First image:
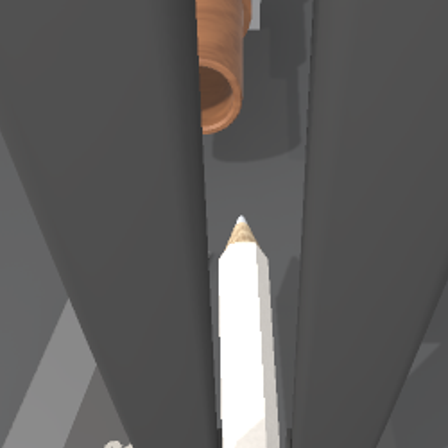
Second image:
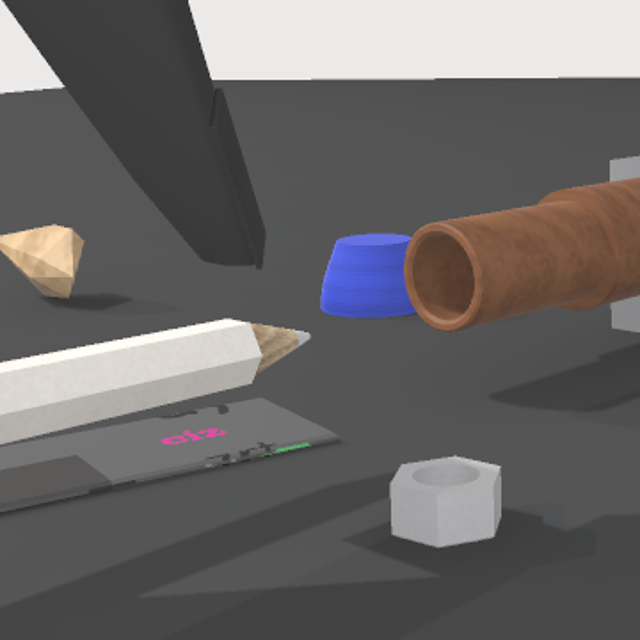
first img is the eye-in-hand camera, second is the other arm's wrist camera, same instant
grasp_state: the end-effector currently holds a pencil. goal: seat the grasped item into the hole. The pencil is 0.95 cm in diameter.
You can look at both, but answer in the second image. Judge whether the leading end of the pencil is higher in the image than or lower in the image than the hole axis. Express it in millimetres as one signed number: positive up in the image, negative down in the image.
-4.3
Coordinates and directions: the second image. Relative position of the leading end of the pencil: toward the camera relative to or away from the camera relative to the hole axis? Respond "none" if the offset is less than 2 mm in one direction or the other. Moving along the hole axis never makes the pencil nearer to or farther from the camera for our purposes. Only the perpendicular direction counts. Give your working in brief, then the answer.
The second image: leading end at (308, 336), hole at (440, 277)
The first image: leading end at (241, 217), hole at (200, 99)
Let g be the gap along the axis, d the offset away from the second image's camera, and s the offset downward in the second image
s ≈ 4.3 mm
In the second image it looks 19.8 mm out along the axis: 0.72 g + 0.69 d - 0.01 s = 19.8
In the first image it looks 9.3 mm across the axis (right is positive): -0.93 d + 0.36 s = 9.3
Solving: g = 35.5 mm, d = -8.3 mm
So: toward
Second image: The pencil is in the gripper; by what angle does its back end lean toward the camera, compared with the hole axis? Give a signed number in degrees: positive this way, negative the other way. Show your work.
Leading end at (308, 336)
30 mm back along its center line: (125, 375)
If it were straight, that would be at (120, 379)
The difference has a component of 5.1 px toward the camera
At about 4.25 px/mm, that's 5.1 / 4.25 = 1.2 mm
Its back end leans asin(1.2 / 30) = 2° that way, so its leading end points away from the camera
So: 2
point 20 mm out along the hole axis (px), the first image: (197, 159)
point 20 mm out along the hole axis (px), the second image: (347, 297)
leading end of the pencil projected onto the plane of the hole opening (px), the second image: (481, 295)
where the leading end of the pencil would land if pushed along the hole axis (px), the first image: (242, 107)
